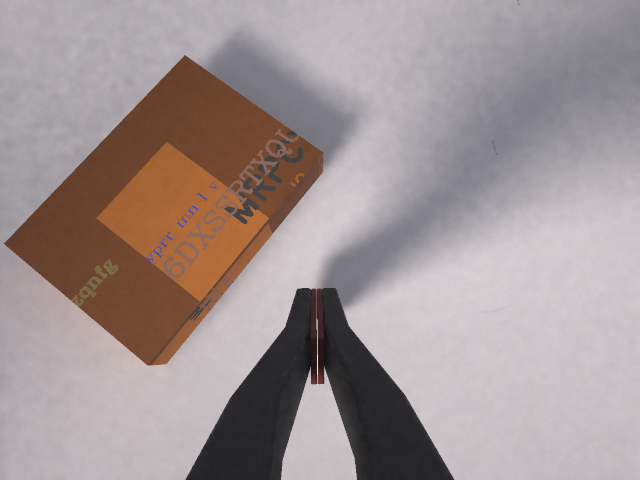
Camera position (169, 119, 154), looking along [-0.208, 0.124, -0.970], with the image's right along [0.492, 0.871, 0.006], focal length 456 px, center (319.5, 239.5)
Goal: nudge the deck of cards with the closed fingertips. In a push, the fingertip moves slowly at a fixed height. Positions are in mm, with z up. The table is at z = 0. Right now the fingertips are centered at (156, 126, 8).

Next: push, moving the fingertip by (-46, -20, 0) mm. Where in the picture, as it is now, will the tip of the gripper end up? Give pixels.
(196, 216)

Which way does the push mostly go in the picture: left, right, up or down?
left

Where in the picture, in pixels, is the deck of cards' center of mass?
(175, 205)

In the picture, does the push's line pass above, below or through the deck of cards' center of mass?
Through it

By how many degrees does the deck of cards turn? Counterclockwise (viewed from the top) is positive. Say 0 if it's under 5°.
0

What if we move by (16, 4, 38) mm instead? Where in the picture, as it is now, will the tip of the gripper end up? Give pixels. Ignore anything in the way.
(364, 345)

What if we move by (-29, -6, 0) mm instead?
(257, 240)

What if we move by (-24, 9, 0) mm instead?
(304, 229)
